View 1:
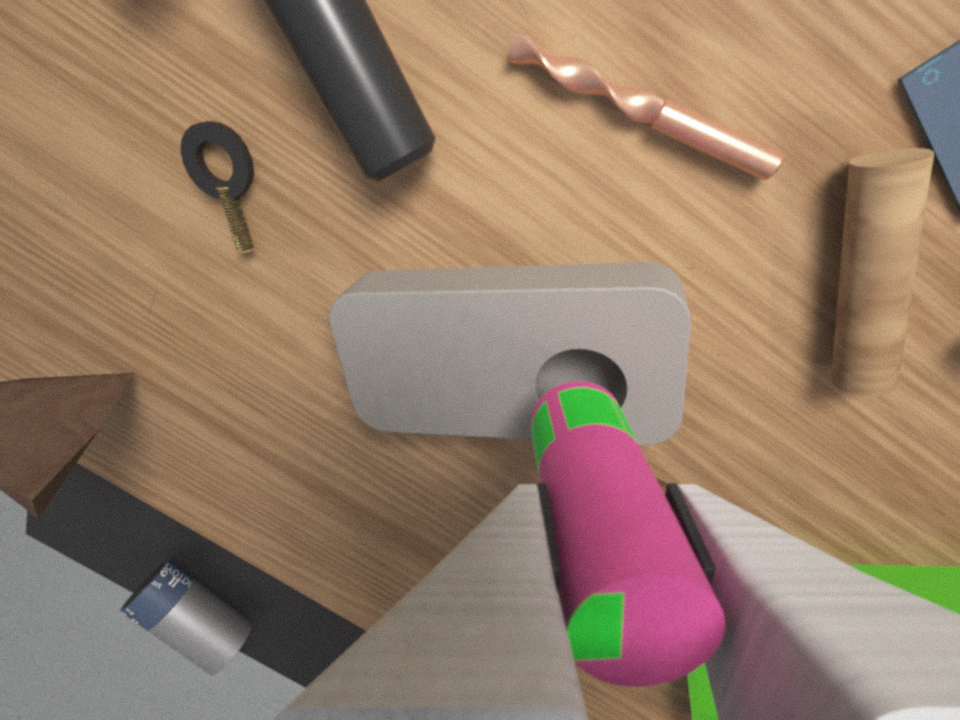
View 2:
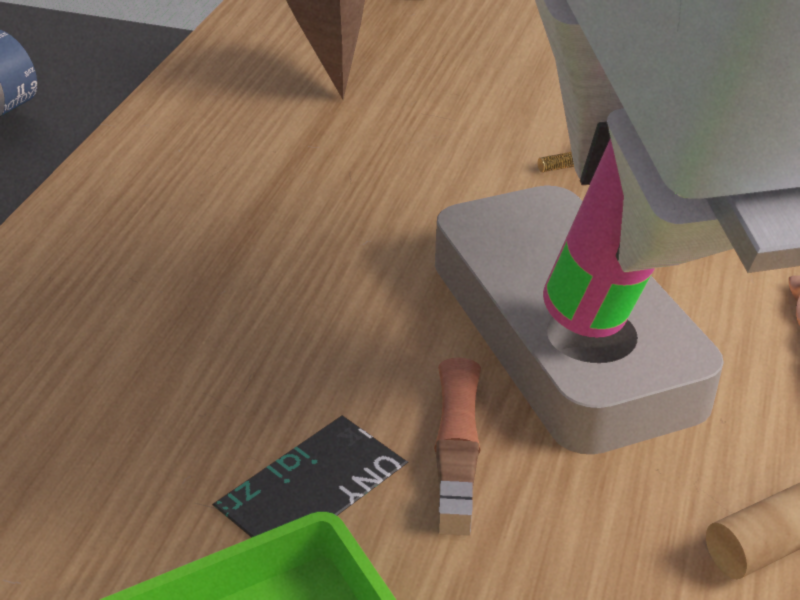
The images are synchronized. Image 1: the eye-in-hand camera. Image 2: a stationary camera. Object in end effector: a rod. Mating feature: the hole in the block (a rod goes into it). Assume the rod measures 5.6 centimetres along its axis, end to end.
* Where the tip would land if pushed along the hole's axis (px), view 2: (580, 334)

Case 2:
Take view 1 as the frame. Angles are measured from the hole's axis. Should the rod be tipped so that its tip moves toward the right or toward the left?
Its tip should move toward the right.
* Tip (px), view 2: (585, 302)
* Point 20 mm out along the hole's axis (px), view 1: (574, 440)
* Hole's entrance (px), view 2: (592, 333)

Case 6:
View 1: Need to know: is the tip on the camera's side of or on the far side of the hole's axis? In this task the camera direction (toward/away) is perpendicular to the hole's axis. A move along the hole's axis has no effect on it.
Far side

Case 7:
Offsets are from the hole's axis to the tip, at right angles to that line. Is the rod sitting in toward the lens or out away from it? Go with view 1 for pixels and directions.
out
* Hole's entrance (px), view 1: (580, 388)
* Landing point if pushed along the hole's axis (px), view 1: (578, 397)
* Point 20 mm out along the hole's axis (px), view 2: (601, 267)
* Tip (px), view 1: (575, 422)

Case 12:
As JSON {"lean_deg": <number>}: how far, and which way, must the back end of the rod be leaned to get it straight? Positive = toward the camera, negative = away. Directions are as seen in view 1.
{"lean_deg": -8}

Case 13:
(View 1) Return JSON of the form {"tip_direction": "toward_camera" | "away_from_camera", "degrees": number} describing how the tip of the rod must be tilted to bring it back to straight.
{"tip_direction": "toward_camera", "degrees": 8}
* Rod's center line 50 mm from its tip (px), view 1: (633, 598)

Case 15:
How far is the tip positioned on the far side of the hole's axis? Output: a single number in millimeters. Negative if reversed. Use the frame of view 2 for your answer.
-1.2

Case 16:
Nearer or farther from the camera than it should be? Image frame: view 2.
nearer

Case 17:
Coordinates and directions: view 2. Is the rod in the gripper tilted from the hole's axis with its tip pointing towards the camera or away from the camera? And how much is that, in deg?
Away, 8°

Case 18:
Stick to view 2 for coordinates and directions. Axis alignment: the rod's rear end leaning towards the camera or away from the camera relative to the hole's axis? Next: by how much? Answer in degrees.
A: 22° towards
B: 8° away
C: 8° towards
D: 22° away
C
